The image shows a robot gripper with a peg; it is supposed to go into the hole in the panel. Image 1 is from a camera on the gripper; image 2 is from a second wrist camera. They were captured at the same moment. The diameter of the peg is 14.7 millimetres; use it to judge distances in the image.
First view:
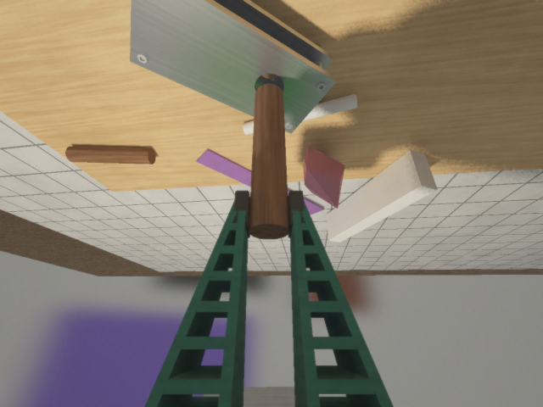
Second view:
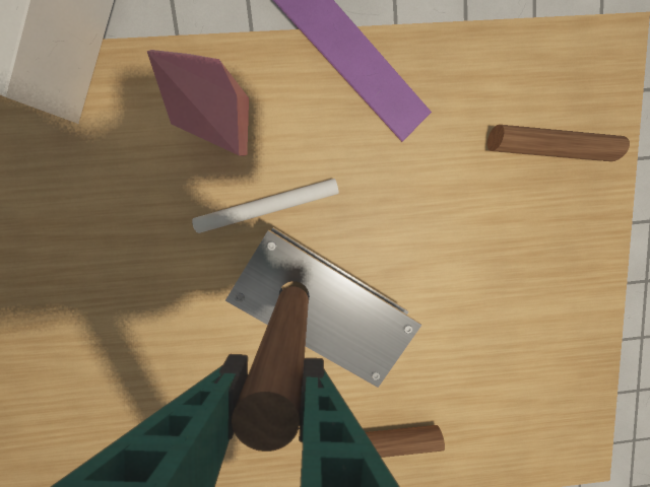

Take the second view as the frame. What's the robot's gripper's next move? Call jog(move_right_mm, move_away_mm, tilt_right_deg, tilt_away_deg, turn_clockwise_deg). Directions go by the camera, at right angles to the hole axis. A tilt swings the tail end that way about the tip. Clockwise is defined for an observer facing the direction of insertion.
jog(0.0, 0.0, 1, -1, 0)
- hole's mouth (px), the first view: (269, 87)
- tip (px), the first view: (269, 97)
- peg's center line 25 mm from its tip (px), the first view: (269, 132)
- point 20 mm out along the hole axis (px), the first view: (268, 114)
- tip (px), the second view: (293, 301)
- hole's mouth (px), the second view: (294, 296)
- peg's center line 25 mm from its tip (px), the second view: (288, 323)
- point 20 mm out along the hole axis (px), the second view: (291, 310)
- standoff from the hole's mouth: 7.5 mm
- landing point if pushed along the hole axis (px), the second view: (294, 296)
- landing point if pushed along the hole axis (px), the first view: (269, 87)
